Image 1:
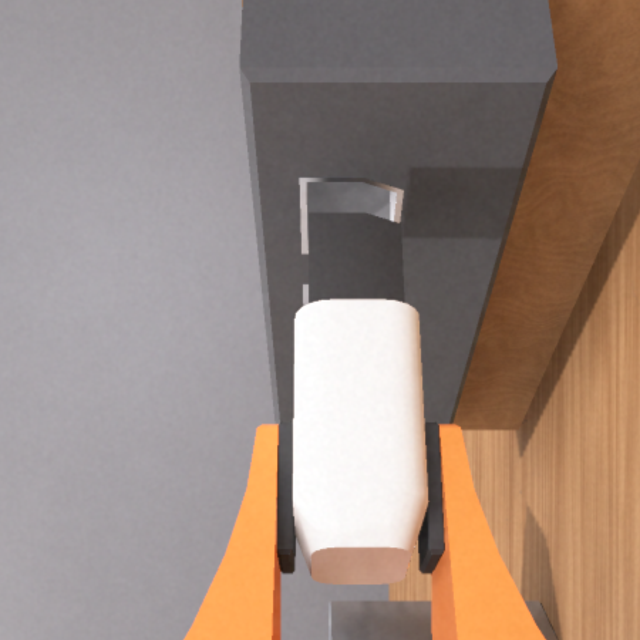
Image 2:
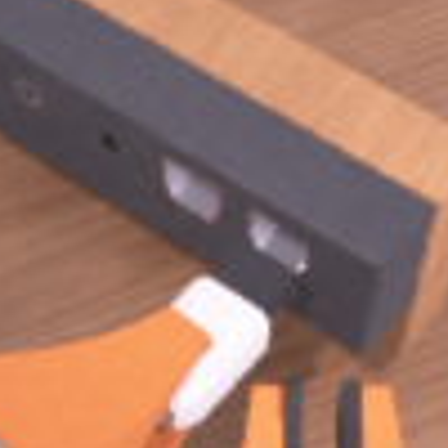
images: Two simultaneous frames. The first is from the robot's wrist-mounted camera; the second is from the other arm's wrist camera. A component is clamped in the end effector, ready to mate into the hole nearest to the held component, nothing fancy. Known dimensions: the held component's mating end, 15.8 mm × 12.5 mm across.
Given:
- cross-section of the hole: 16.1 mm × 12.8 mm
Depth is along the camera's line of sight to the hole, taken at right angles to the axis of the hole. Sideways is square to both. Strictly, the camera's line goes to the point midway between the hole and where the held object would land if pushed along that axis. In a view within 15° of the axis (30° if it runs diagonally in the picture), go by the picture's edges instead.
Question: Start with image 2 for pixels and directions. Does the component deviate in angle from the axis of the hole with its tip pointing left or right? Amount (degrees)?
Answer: 0.0°

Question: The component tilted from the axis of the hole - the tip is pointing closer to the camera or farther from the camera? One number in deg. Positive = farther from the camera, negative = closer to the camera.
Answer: 0.0

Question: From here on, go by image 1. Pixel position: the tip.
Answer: [353, 246]

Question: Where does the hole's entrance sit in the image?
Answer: [350, 217]

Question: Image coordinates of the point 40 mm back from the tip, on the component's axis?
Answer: [358, 514]

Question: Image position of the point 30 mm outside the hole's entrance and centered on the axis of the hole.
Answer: [353, 398]

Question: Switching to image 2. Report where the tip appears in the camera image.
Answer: [271, 272]

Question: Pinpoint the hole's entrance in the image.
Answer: [278, 245]

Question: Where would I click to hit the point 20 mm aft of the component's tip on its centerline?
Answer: [220, 326]

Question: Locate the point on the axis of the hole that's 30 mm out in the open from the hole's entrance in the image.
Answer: [202, 324]

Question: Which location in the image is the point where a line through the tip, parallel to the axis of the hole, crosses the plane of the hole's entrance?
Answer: [289, 252]

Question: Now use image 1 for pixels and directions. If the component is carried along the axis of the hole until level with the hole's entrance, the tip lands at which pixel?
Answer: [353, 203]
